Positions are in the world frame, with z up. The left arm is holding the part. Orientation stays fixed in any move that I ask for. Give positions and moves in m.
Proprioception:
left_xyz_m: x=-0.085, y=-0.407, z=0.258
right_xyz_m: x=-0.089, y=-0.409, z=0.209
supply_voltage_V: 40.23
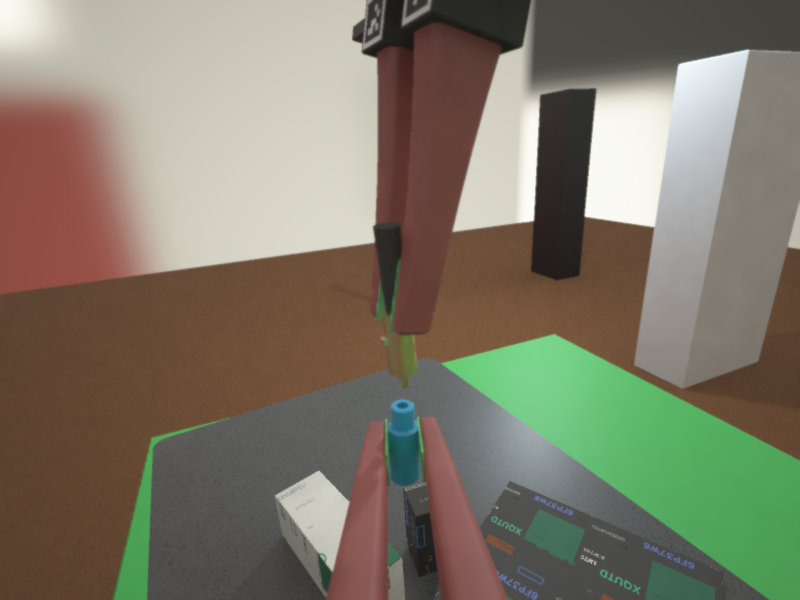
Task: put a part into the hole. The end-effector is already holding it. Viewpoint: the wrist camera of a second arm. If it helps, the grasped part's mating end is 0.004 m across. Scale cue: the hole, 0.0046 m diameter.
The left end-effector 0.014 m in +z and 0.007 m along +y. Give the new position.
x=-0.085, y=-0.400, z=0.272
